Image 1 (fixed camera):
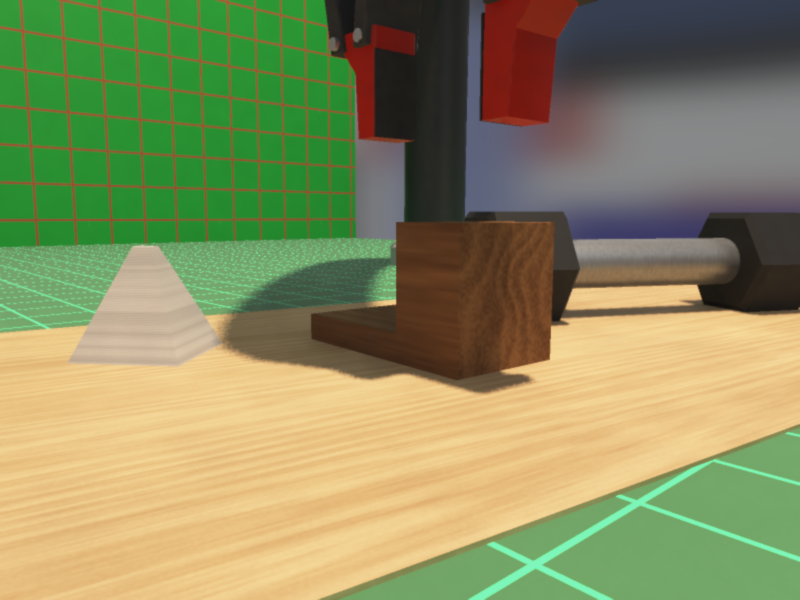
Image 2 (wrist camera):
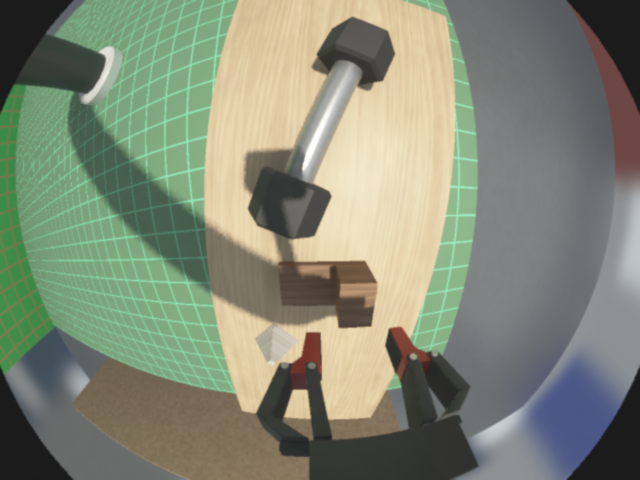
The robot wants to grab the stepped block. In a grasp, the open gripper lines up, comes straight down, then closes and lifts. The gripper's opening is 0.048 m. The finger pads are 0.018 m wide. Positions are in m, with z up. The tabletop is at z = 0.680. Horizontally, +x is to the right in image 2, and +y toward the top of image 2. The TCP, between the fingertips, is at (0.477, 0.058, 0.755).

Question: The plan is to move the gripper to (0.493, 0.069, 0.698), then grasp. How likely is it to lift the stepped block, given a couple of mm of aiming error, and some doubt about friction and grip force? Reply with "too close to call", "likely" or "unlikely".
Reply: too close to call

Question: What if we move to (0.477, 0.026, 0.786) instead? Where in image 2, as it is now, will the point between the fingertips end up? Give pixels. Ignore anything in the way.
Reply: (356, 399)

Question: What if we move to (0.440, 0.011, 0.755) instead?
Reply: (305, 379)

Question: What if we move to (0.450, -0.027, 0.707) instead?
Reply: (316, 365)

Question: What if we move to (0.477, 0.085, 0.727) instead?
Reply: (351, 289)

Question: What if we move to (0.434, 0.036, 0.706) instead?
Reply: (300, 322)

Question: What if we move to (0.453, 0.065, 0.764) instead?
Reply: (321, 342)

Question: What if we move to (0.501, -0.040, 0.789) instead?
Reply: (374, 431)

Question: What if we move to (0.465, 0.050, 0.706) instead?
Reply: (332, 310)
